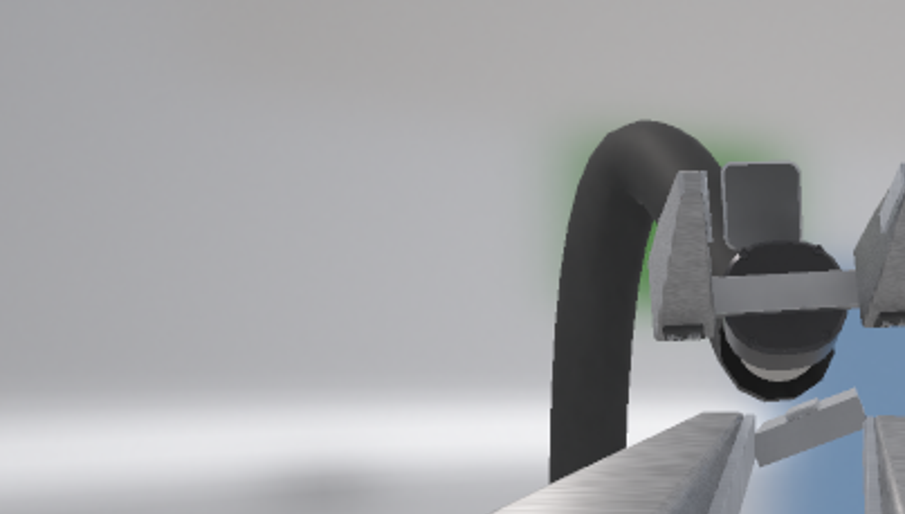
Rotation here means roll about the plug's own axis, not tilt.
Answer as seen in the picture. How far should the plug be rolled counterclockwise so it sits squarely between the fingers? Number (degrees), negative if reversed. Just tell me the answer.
-22.3
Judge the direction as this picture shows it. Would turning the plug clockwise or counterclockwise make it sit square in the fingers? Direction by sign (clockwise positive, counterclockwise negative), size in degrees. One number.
22.3
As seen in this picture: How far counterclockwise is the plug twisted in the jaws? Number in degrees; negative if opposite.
22.3
